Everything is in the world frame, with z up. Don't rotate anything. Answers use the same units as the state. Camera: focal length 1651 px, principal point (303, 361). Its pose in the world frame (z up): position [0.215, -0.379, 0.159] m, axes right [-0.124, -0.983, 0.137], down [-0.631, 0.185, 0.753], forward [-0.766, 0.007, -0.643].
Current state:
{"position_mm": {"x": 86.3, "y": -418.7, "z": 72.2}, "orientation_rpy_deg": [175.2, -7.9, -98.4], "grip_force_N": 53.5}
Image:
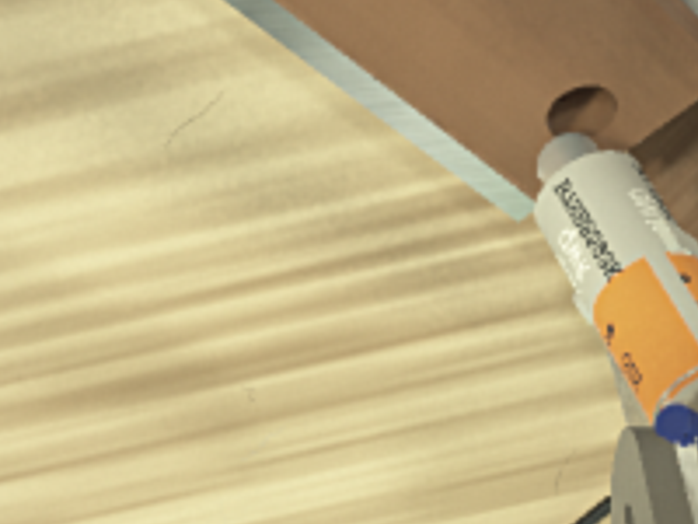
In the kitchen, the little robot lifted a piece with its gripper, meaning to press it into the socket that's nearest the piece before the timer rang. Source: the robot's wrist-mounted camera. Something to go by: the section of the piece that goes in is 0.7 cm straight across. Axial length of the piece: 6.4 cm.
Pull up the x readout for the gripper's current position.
86.3
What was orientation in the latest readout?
[175.2, -7.9, -98.4]
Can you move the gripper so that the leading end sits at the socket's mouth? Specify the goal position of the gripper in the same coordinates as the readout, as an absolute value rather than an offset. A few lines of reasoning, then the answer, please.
Now at {"x": 86.3, "y": -418.7, "z": 72.2}
Move by {"x": 4.9, "y": -2.3, "z": -0.7}
x: 86.3 + 4.9 = 91.2
y: -418.7 - 2.3 = -421.0
z: 72.2 - 0.7 = 71.5
So: {"x": 91.2, "y": -421.0, "z": 71.5}
